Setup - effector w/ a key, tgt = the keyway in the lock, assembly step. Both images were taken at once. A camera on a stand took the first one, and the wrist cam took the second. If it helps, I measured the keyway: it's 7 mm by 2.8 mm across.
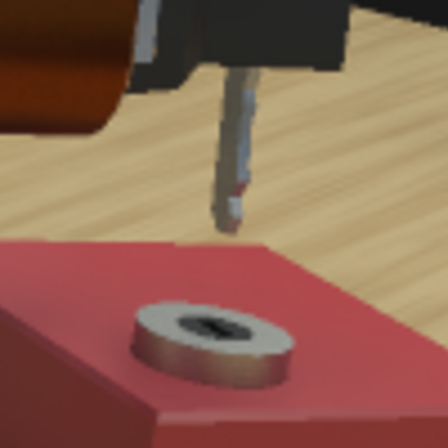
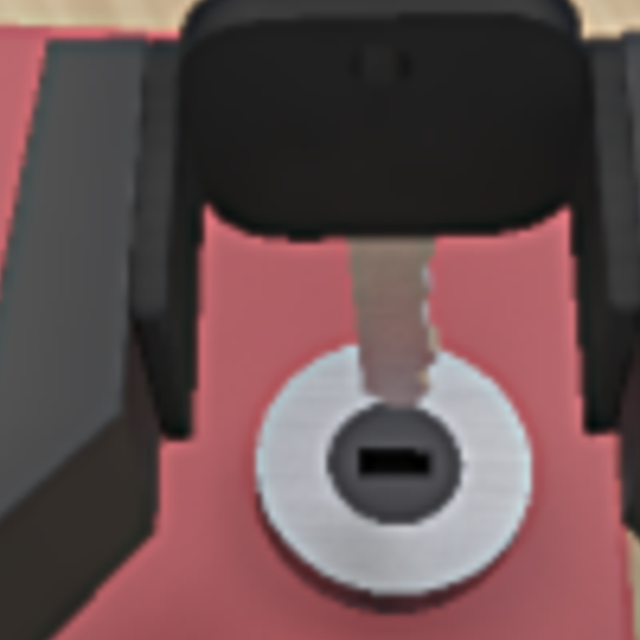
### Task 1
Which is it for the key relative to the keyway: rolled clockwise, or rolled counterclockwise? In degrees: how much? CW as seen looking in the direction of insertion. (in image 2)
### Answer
0 degrees
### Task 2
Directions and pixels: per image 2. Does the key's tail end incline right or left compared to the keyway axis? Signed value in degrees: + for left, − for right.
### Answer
7
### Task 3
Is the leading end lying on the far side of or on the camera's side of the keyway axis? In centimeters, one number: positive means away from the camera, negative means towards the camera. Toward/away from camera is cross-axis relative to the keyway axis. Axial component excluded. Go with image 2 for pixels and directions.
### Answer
-0.07
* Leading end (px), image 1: [226, 233]
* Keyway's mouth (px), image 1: [215, 328]
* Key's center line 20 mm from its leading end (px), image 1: [241, 101]
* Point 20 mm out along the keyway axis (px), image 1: [237, 203]
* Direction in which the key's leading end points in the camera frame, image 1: [-0.12, 0.93, 0.35]
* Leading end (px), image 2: [402, 394]
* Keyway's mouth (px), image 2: [394, 463]
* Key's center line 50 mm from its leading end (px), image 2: [379, 27]
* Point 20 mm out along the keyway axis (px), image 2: [416, 362]
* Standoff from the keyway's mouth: 1.52 cm
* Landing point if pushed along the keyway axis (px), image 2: [387, 468]
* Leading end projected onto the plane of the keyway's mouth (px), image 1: [210, 327]
